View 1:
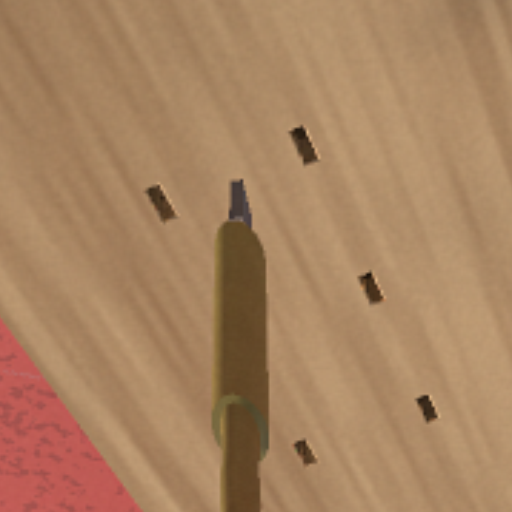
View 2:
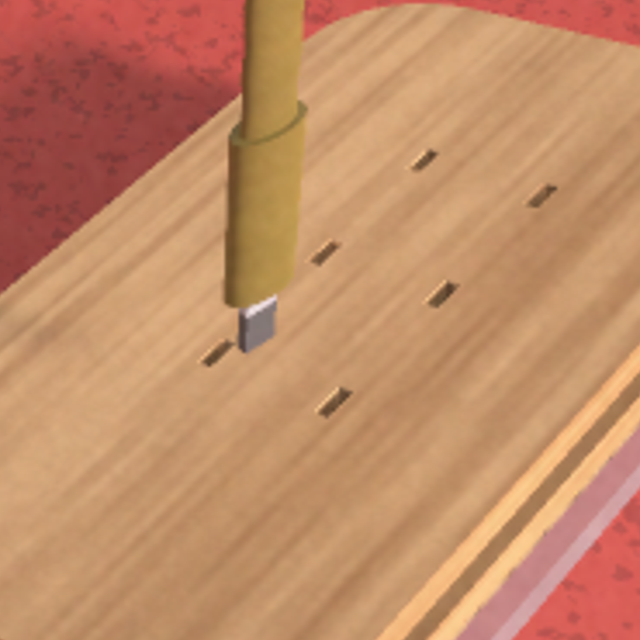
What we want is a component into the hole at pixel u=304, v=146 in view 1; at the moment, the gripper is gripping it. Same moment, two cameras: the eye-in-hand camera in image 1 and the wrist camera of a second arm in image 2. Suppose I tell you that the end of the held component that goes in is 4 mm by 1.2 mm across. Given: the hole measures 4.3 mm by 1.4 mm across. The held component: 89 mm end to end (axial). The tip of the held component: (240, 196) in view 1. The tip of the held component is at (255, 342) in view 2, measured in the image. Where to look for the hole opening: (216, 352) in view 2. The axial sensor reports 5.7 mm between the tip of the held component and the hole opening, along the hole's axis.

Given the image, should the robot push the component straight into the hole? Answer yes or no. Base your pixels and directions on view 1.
No. Swing the component's rear end 7.3° to the right, pivoting on its tip. Turn it 10.8° anticlockwise, as seen from its rear end. Move the component 6.9 mm to the right. Then push it straight in.
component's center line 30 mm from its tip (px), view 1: (240, 441)
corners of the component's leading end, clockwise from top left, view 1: (229, 180), (242, 178), (251, 211), (238, 213)
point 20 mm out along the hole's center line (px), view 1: (339, 280)
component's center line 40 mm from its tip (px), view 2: (274, 22)
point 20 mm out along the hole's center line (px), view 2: (200, 206)
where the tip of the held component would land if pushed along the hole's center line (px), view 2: (259, 382)
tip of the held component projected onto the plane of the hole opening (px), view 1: (233, 160)
